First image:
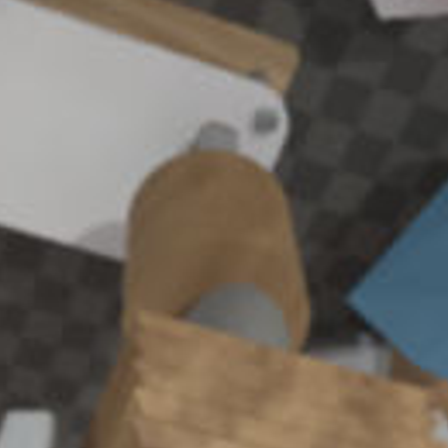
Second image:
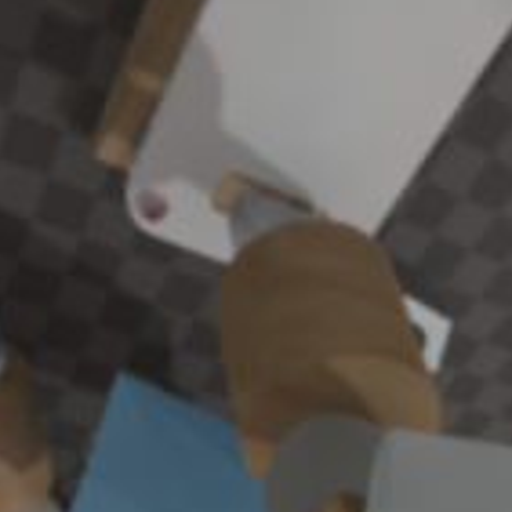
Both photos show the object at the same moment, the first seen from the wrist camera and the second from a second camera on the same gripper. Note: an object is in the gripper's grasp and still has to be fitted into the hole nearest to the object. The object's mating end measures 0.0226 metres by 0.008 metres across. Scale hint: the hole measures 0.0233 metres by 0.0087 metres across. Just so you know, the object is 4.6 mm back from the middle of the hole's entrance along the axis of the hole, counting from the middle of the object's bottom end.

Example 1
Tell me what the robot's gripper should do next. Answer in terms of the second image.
Move the object 2 mm left and 1 mm closer to the camera. Then guide it straight in.
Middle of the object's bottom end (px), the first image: (203, 174)
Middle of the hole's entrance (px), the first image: (203, 174)
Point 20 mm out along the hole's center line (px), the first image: (207, 220)
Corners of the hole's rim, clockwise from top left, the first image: (203, 117), (242, 130), (203, 226), (166, 215)
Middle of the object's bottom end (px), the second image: (285, 224)
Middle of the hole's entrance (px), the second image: (270, 210)
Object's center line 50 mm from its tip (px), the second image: (336, 416)
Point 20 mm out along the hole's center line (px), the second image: (288, 277)
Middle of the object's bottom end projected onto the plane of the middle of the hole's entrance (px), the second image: (281, 210)
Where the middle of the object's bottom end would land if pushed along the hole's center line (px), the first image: (202, 165)
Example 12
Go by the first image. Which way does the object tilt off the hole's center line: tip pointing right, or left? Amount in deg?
0°
